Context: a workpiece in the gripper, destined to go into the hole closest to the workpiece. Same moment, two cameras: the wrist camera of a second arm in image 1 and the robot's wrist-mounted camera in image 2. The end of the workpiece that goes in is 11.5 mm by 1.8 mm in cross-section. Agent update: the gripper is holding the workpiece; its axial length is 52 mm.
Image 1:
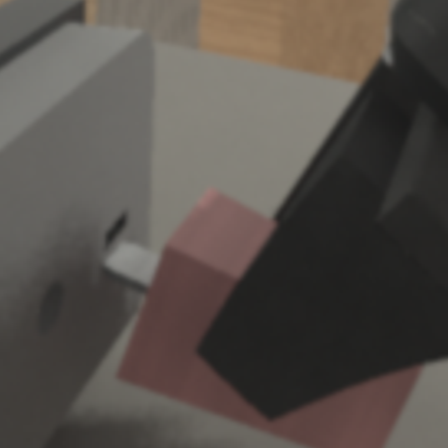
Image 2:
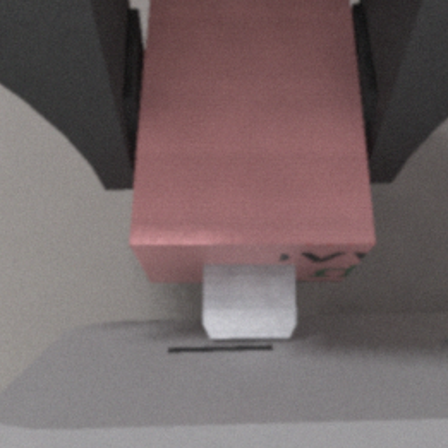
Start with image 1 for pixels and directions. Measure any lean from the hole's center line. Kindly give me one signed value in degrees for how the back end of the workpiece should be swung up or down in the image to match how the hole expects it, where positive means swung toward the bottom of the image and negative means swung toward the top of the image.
-16°
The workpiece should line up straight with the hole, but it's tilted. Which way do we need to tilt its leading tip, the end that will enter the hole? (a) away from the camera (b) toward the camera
a
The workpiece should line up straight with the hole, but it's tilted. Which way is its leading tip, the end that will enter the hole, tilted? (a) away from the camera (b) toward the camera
b
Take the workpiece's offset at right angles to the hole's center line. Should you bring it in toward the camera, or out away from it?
Out away from it
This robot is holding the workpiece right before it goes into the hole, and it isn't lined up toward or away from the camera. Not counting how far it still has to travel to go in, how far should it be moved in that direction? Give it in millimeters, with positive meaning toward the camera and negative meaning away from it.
-2.1 mm
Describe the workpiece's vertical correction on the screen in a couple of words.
Move it up
